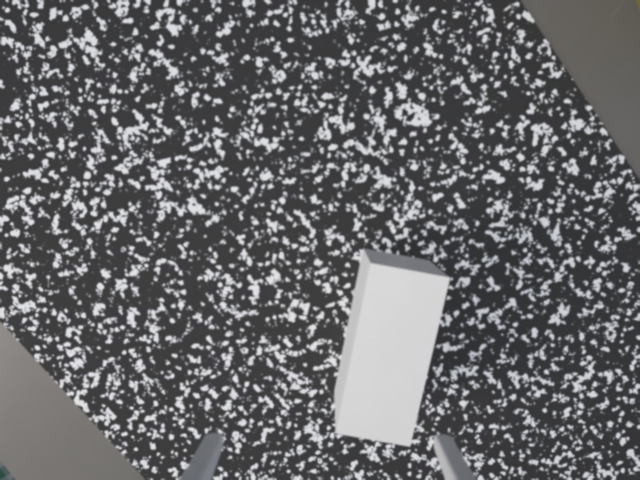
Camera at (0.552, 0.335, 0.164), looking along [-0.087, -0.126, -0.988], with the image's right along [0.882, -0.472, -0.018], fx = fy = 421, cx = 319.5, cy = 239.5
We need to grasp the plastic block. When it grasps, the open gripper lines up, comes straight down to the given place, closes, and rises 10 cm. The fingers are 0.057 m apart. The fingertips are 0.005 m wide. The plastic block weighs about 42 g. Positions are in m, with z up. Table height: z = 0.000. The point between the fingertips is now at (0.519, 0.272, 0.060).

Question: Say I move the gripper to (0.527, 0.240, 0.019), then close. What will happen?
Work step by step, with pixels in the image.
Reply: Open fingertips: (312, 432) and (465, 433)
Their height above the table: 0.019 m
Way in: clear.
The fingers overlap it by 0.009 m from their tips.
They meet a corner or a slope.
That's too steep for friction to hold.
Answer: It slips out as the fingers close.

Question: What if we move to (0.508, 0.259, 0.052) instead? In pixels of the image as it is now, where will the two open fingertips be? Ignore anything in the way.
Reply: (222, 475) and (415, 476)
